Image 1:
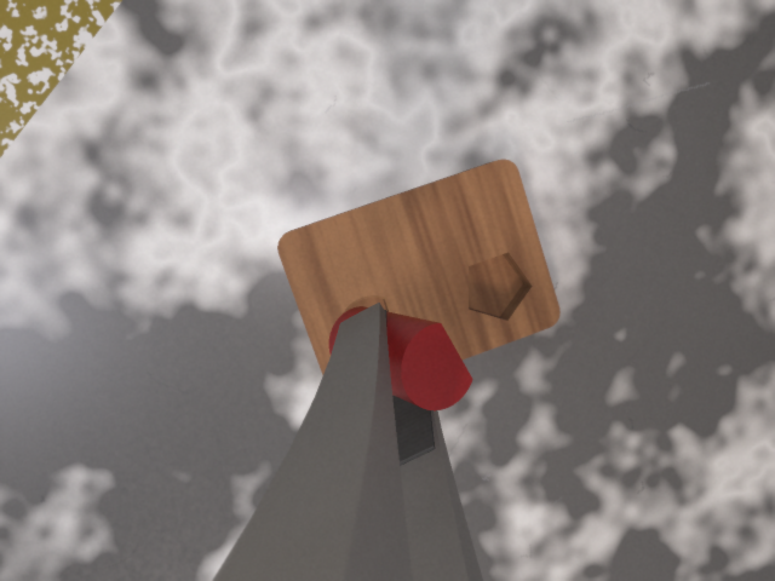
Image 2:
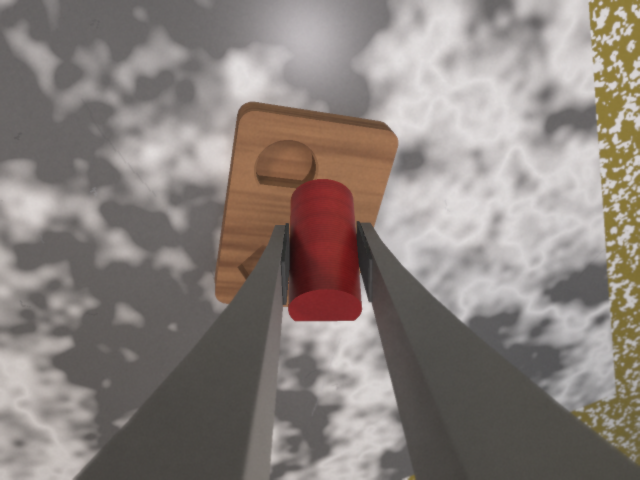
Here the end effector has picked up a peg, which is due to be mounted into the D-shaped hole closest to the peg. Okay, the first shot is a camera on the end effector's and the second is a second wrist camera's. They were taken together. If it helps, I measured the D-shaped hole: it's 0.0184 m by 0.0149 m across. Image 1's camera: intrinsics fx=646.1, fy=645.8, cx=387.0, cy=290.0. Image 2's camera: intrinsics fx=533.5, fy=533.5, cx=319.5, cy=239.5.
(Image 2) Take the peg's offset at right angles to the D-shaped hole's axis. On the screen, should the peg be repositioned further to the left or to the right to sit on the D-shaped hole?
It should be repositioned further to the left.

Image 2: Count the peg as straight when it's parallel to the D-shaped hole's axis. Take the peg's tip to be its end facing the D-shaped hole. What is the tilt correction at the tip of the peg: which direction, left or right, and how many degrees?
Left, 14.0°

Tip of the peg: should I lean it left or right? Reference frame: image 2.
Left.

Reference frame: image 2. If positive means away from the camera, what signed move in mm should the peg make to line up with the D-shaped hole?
+1.9 mm

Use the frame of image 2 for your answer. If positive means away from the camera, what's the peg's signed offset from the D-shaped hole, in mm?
-1.9 mm

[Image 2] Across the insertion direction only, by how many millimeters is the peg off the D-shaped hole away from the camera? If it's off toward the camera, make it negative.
-1.9 mm

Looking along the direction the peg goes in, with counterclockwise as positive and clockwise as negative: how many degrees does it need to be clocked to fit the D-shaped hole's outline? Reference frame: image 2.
-13.6°

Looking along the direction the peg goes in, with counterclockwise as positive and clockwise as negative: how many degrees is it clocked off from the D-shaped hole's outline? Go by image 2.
13.6°

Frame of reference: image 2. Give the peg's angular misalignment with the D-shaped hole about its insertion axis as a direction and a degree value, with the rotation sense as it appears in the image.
anticlockwise 13.6 deg

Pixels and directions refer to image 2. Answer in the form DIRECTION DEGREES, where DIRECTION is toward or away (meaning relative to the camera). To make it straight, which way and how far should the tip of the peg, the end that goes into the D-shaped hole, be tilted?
away 15.3
